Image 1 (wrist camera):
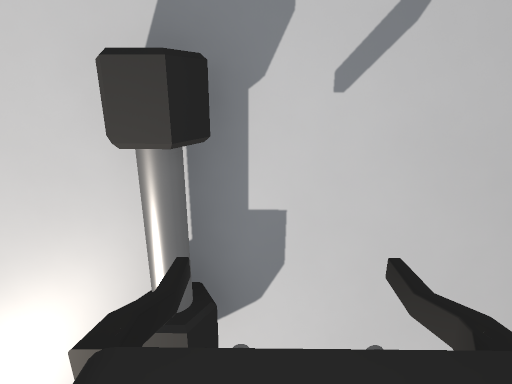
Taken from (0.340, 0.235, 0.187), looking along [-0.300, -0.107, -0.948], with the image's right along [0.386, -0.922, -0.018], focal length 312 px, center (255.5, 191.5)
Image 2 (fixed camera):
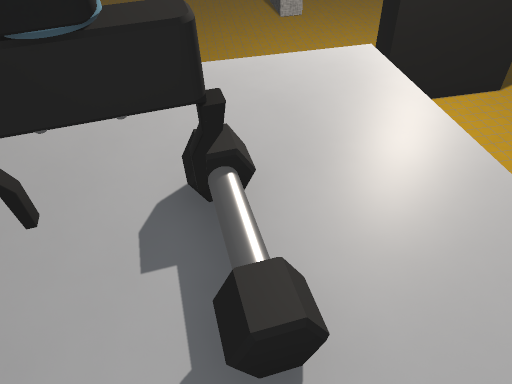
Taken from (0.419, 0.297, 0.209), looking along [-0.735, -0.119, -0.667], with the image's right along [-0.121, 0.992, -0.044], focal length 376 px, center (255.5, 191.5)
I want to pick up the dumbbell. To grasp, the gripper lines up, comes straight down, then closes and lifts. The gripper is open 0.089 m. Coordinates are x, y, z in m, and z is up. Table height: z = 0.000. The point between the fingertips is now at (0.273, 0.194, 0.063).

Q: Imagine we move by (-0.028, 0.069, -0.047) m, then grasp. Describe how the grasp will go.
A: It's held firmly, and lifts cleanly.

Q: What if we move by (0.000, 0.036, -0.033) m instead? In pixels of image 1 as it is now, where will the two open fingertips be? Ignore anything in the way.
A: (140, 211) and (305, 212)

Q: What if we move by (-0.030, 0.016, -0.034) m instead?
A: (160, 267) and (313, 268)

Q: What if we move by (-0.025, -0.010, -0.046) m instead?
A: (208, 264) and (352, 265)

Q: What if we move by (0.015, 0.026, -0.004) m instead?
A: (146, 214) and (347, 215)

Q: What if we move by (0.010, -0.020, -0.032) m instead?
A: (243, 233) and (406, 234)

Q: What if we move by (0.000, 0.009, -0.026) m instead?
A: (185, 235) and (353, 236)

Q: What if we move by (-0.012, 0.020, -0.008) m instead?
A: (145, 263) and (330, 264)

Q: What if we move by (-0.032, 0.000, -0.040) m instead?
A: (187, 272) and (334, 273)
